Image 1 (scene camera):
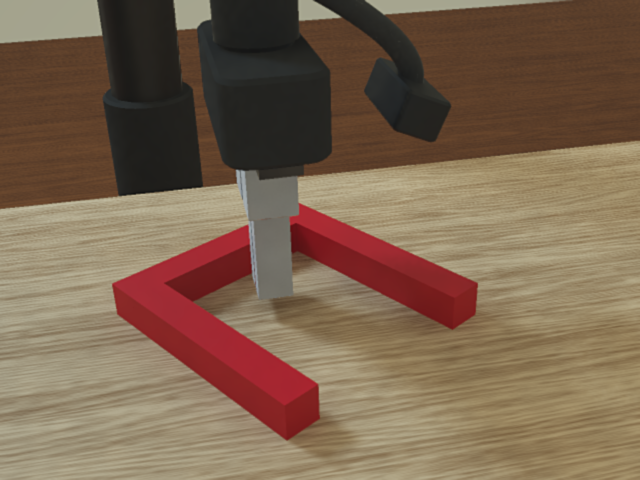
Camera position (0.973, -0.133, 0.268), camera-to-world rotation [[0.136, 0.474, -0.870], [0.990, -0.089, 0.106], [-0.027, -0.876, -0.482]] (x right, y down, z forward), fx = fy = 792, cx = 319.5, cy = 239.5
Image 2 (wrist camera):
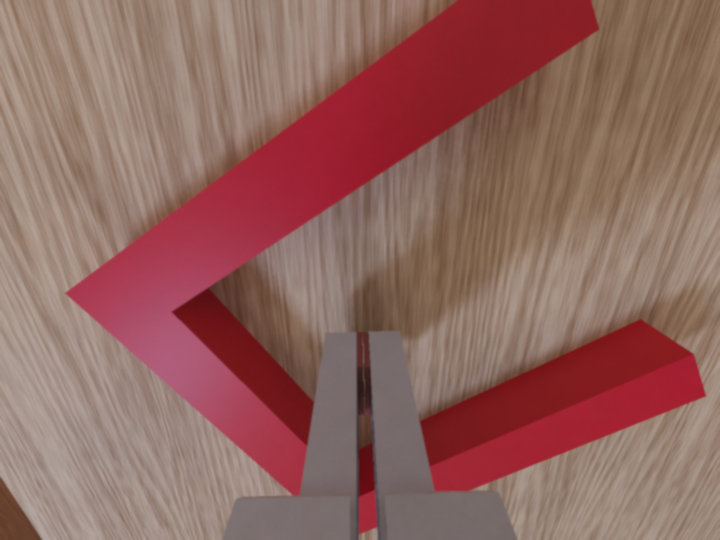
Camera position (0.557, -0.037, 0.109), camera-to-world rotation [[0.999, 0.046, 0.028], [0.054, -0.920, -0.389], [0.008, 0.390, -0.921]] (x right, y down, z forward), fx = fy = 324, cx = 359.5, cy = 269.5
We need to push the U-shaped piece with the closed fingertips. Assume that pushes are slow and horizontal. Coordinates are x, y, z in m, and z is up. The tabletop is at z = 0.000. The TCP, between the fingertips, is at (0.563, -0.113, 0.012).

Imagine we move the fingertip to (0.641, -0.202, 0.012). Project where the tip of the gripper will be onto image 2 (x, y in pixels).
(512, 511)

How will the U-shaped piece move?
It slides along with almost no turn.
